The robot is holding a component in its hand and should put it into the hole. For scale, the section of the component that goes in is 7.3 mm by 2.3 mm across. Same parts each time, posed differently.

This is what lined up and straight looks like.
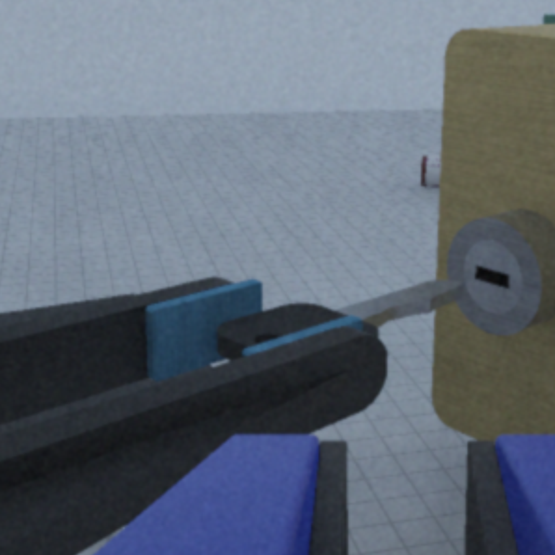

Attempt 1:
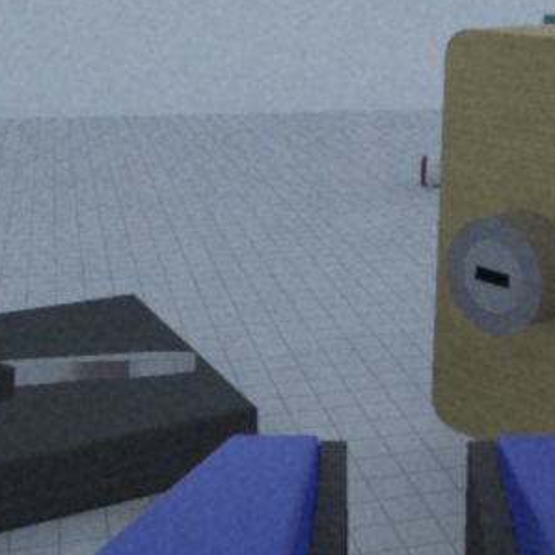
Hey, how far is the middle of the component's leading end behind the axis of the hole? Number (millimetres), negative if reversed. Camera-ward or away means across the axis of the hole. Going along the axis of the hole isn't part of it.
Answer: 1
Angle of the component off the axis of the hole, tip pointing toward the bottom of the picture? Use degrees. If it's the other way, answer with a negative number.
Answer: 12
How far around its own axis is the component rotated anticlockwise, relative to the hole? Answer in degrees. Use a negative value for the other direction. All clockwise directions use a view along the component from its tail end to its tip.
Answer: 12
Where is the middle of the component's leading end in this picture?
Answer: (190,361)
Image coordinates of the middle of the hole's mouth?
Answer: (492,276)
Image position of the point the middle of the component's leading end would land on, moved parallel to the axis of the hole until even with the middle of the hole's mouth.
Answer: (486,268)
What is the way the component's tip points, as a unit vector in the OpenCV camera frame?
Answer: [0.74, 0.05, 0.67]

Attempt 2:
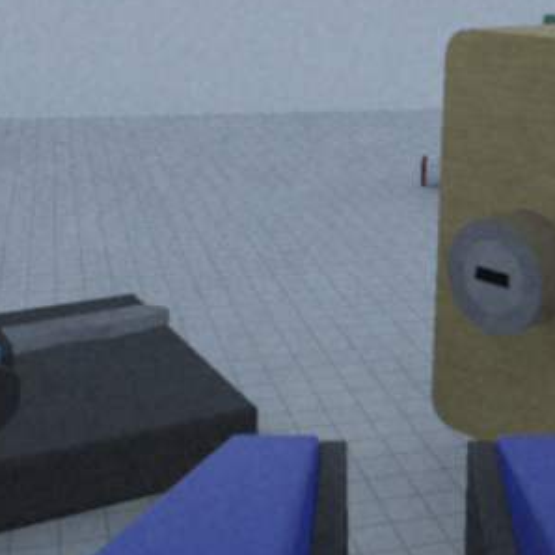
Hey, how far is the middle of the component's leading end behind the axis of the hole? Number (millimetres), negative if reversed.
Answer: 33
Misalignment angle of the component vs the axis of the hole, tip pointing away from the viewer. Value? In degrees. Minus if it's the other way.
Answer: -12
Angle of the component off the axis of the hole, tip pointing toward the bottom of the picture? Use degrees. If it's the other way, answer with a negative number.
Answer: 5
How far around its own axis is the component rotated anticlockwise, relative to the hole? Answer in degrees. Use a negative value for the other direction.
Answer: -1
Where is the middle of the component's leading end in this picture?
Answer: (167,314)
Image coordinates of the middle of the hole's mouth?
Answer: (492,276)
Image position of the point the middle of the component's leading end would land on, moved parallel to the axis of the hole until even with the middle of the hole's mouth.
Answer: (357,262)
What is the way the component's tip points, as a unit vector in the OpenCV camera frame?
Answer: [0.84, -0.10, 0.53]

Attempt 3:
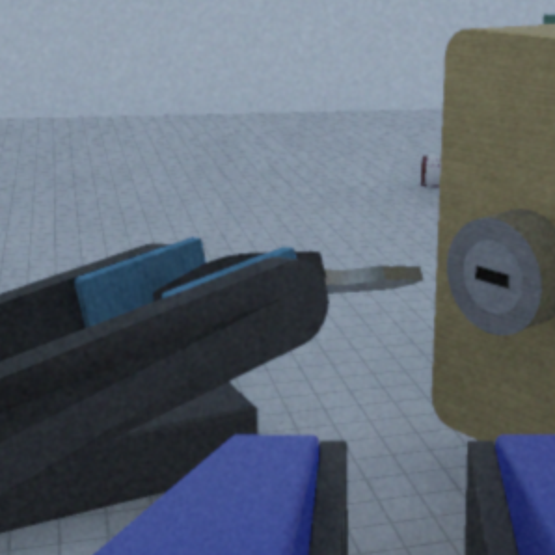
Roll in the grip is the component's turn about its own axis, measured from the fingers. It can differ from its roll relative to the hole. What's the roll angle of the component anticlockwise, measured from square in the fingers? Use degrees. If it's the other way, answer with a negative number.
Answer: 23
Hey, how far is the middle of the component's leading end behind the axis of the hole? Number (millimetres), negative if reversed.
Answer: -2
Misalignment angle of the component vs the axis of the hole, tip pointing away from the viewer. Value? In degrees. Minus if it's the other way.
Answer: 4
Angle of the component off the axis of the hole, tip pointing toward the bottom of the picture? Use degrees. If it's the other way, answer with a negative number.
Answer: 9
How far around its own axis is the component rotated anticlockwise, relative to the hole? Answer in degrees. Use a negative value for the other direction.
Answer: 31
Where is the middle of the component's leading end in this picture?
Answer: (417,275)
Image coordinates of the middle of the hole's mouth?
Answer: (492,276)
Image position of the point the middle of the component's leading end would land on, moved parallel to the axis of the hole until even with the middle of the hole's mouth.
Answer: (493,252)
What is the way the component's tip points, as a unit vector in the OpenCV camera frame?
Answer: [0.70, 0.02, 0.72]

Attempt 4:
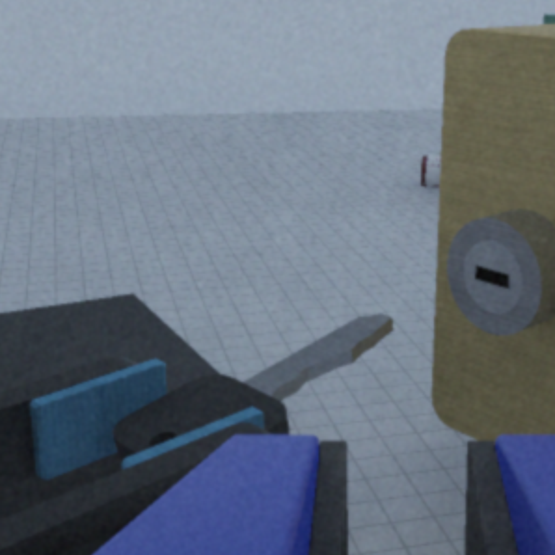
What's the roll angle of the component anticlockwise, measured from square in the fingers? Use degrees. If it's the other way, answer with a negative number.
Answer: 0
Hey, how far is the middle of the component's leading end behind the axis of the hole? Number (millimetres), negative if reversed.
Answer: 0
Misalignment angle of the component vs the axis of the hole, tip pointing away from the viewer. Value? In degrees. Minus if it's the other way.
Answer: -6
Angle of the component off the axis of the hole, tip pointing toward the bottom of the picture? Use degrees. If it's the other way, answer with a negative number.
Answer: -9
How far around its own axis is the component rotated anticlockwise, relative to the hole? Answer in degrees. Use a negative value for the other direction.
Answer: 0
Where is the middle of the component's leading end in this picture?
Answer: (388,321)
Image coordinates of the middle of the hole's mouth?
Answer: (492,276)
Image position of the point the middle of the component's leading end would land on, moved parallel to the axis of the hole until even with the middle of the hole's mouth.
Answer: (496,285)
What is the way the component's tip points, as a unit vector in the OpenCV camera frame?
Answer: [0.70, -0.33, 0.63]

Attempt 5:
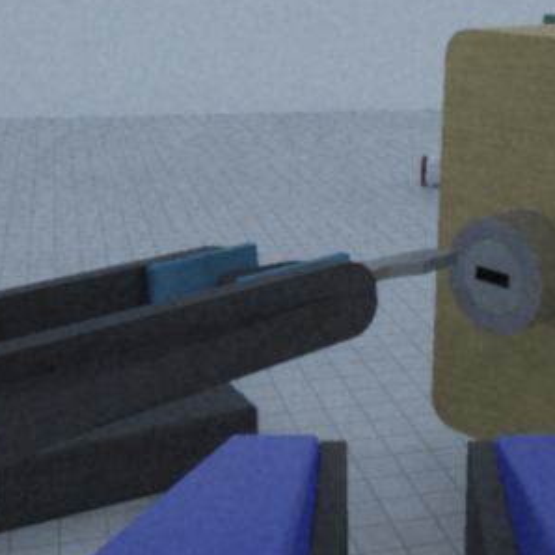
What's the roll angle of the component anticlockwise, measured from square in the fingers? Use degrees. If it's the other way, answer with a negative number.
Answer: -6
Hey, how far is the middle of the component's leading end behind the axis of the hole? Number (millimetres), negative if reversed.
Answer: 4
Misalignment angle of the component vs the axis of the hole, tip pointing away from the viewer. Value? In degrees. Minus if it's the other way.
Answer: -1
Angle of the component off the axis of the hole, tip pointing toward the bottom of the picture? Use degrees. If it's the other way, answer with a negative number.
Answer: 3
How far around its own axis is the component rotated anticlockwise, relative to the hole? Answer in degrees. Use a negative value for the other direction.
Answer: 2
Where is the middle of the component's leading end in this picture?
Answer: (454,256)
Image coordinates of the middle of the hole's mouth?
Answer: (492,276)
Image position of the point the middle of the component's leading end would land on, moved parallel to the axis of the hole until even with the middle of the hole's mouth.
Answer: (467,252)
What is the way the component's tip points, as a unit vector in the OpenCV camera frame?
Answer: [0.73, -0.10, 0.68]
